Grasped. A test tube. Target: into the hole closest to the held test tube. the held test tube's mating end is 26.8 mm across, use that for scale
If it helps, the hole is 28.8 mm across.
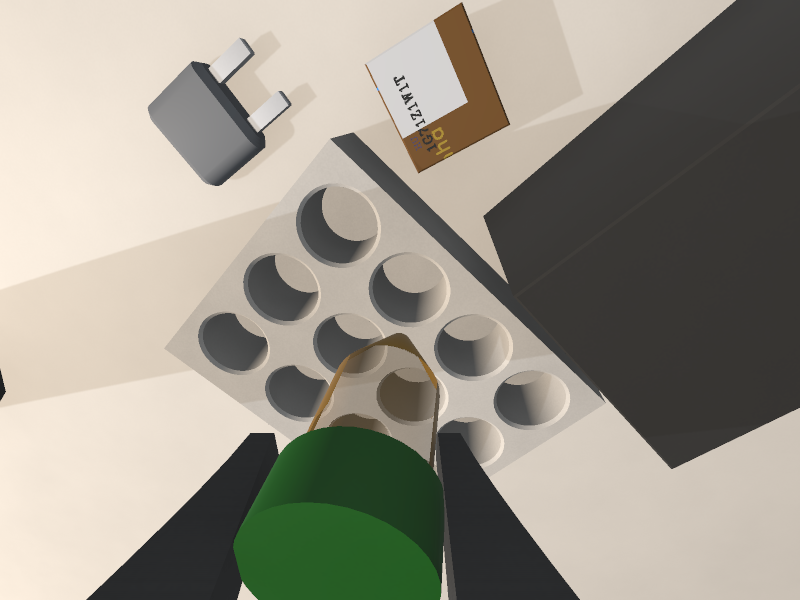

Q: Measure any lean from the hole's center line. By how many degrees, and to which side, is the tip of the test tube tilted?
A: 2.8° to the right

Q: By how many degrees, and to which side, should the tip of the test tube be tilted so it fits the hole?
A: 2.8° to the left

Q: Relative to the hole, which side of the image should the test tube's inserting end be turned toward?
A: Left
